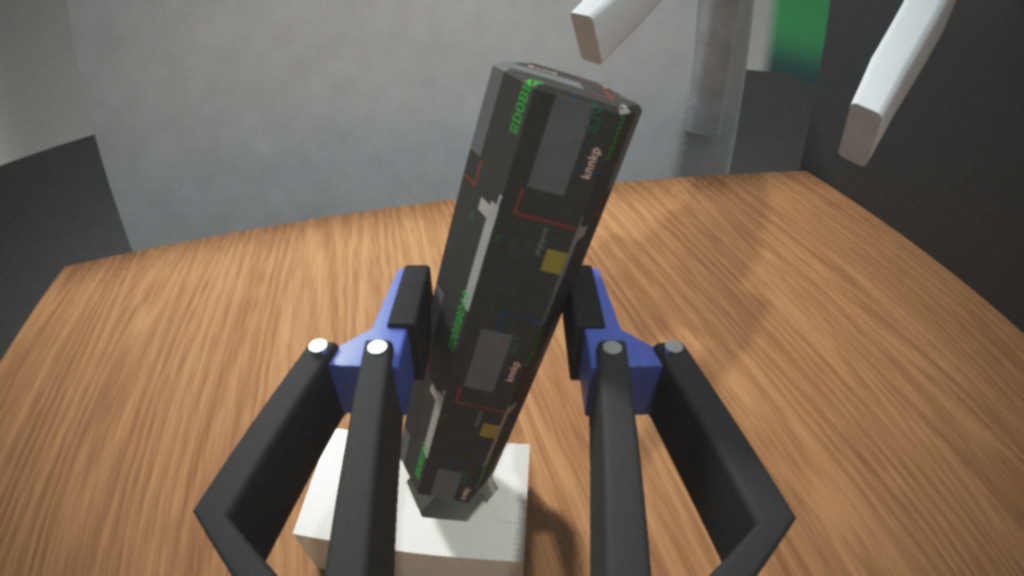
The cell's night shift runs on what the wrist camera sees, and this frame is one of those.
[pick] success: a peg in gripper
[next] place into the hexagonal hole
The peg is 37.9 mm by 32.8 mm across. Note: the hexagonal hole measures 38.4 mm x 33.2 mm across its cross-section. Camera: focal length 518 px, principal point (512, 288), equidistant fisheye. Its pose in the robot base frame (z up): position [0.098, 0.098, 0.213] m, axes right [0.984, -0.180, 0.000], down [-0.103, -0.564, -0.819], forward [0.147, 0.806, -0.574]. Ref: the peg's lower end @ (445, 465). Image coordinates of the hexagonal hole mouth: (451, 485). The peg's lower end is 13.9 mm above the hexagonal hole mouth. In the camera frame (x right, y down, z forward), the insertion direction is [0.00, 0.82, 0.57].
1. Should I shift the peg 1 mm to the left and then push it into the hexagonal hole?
No. That move goes the wrong way. Swing the peg's rear end 16° to the left, pivoting on its leading end. Roll it 4° clockwise, as seen from its rear end. Shift the peg 1 mm to the right. Then push it straight in.
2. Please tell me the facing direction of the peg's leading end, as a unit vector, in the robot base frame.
[-0.27, 0.01, -0.96]
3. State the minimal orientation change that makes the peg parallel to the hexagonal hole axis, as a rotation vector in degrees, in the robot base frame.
[-1, -16, 0]
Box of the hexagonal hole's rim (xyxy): [408, 452, 496, 521]
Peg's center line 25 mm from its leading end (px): (459, 425)
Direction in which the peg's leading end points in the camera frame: [-0.27, 0.81, 0.52]
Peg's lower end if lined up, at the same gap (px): (448, 465)
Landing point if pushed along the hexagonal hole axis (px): (449, 484)
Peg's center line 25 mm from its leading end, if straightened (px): (439, 424)
